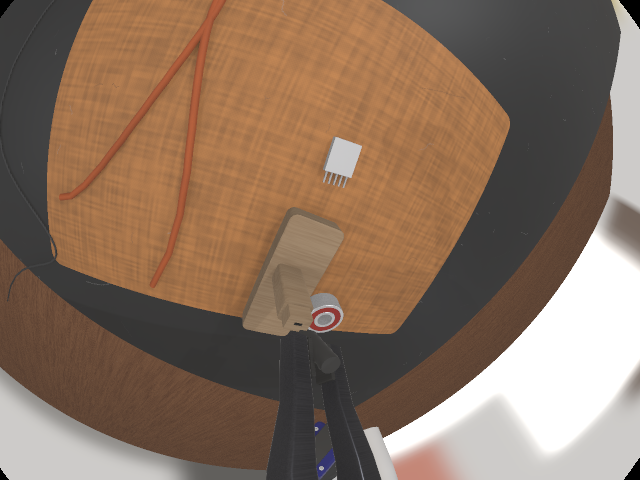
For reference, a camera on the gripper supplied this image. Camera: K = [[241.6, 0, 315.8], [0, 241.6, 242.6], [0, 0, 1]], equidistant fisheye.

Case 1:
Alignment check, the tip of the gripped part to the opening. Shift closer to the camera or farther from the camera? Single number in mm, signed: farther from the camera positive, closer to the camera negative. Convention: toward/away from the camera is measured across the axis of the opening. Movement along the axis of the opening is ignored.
-0.7
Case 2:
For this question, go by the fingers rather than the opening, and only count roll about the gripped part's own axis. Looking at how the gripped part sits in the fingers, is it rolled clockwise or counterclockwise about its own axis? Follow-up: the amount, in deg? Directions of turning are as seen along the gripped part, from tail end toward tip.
Hard to tell from this view: probably between 7.0° clockwise and 43.0° counterclockwise. I'd look again from closer, or from another side.
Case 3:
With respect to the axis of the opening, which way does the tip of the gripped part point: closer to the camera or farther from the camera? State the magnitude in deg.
farther, 15.6°
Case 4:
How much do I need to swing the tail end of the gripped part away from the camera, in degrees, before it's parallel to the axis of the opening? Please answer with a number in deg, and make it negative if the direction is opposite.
15.6
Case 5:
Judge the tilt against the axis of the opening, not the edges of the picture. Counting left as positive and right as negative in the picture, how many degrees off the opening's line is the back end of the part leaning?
-14.0°
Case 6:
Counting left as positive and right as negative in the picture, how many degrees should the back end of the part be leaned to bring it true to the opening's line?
14.0°
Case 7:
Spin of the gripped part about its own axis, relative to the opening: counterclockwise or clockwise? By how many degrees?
Can't tell exactly from this view: probably between 24.0° clockwise and 25.0° counterclockwise. A closer look or another angle would help.
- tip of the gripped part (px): (302, 331)
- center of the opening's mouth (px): (298, 324)
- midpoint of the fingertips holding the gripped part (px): (312, 343)
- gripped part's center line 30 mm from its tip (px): (329, 363)
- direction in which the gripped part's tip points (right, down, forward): [-0.42, -0.16, 0.89]
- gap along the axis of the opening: 4.6 mm
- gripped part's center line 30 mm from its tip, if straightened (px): (315, 380)
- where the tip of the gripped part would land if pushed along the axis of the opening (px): (300, 324)
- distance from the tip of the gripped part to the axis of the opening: 1.4 mm
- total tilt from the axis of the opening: 20.9°
